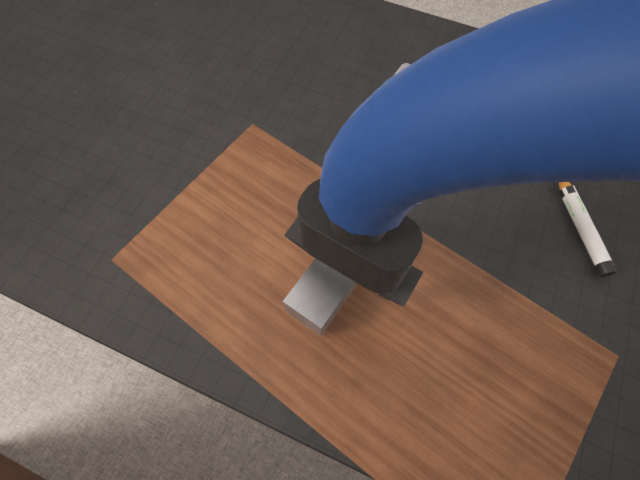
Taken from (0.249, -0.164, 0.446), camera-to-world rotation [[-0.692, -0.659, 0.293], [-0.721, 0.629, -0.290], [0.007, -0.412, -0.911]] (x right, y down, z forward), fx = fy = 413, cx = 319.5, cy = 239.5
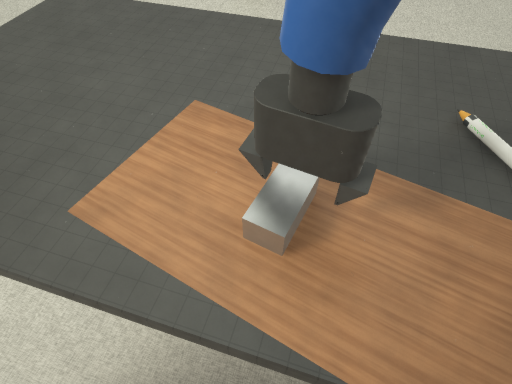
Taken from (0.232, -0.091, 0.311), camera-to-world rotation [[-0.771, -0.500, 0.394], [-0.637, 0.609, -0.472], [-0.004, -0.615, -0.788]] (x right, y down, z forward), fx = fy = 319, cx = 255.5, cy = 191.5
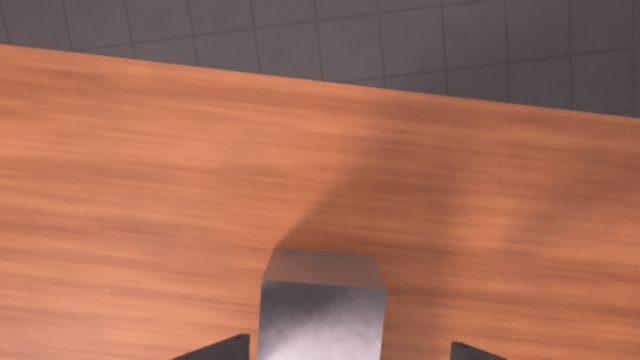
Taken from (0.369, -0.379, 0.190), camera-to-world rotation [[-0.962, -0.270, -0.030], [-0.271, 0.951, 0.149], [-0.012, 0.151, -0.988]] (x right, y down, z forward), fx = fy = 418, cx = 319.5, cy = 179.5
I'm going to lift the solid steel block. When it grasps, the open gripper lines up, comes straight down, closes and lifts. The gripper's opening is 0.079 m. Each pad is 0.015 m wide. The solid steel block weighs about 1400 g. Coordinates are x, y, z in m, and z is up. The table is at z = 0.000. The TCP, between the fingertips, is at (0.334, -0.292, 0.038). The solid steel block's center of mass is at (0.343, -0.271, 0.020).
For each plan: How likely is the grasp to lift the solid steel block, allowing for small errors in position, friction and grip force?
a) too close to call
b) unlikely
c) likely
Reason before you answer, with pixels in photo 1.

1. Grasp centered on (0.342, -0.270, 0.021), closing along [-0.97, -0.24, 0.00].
Open fingertips: (298, 265) and (360, 303)
Their height above the table: 0.021 m
Way in: clear.
The fingers overlap it by 0.018 m from their tips.
Width at the pads: 0.048 m
Once gripped, the pads press on it head-on.
Weight: about 1400 g
Center of mass: (328, 283), 0.001 m horizontally from the middle of where it's gripped
The pads can hold that.
Answer: c
